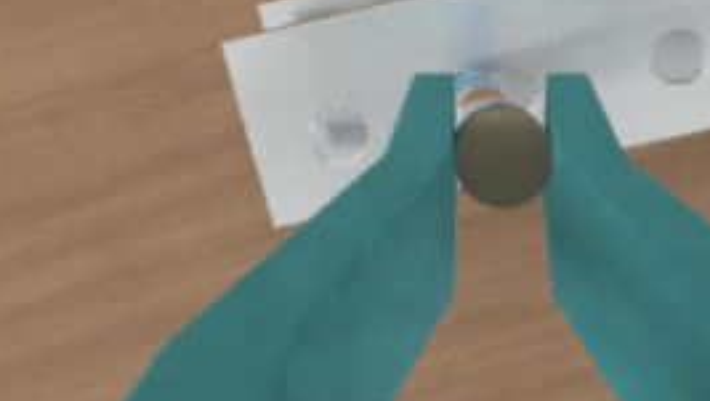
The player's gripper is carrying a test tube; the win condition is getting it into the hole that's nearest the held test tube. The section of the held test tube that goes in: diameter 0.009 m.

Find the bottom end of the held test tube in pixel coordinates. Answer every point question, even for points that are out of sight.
(469, 92)
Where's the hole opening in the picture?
(508, 97)
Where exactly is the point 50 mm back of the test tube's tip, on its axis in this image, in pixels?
(483, 119)
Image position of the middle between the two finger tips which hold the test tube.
(500, 142)
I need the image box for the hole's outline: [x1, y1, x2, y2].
[480, 70, 536, 125]
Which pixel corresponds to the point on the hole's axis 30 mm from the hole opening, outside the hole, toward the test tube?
(512, 140)
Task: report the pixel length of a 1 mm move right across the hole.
5.7
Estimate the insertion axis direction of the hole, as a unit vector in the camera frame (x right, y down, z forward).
[0.00, -0.26, 0.97]
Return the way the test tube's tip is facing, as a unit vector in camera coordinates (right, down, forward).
[-0.04, -0.12, 0.99]
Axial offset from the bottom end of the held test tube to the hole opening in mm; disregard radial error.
Can't tell exactly from nearly end-on: about 0 to 11 mm. A side view would help.
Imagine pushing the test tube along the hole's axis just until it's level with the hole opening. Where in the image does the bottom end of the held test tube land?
(469, 89)
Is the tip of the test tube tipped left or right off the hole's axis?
left
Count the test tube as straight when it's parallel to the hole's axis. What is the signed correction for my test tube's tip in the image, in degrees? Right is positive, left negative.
3°
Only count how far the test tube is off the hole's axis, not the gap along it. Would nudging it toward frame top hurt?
Yes
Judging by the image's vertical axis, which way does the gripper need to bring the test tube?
Down
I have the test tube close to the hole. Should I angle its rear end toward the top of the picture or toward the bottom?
Bottom
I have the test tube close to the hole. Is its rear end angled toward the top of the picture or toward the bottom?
Top
